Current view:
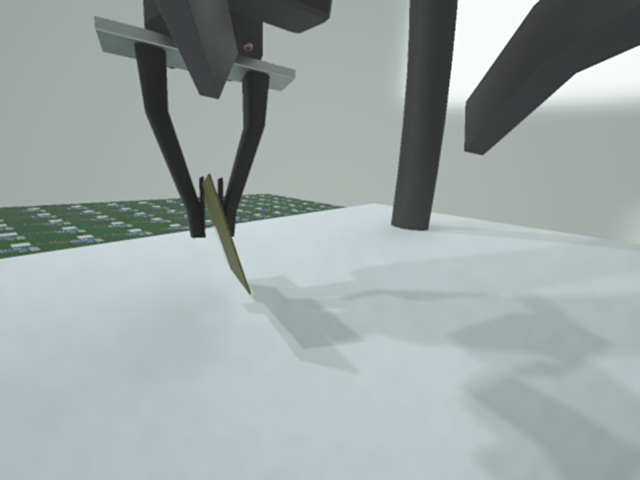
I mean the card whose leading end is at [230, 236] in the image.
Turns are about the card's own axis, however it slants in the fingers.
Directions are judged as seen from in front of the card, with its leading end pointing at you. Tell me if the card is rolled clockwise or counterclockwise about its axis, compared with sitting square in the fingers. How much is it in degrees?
counterclockwise, 17°
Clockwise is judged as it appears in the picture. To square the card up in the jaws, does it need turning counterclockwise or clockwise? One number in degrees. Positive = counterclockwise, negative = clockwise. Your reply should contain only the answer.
-17
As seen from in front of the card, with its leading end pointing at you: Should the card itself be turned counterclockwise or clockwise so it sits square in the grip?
clockwise
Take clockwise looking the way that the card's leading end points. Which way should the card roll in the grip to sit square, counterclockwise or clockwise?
counterclockwise
